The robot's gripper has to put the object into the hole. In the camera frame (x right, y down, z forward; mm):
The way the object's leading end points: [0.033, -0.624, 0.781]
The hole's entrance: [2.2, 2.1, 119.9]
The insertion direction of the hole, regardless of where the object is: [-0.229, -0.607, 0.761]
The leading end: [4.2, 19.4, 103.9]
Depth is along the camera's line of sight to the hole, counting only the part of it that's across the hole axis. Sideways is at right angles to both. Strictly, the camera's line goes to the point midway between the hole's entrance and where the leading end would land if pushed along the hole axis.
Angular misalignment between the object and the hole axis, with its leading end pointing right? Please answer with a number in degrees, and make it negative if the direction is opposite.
+15
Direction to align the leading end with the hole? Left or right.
Right
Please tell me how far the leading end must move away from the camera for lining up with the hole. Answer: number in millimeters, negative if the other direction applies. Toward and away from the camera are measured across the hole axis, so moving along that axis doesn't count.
-2.5
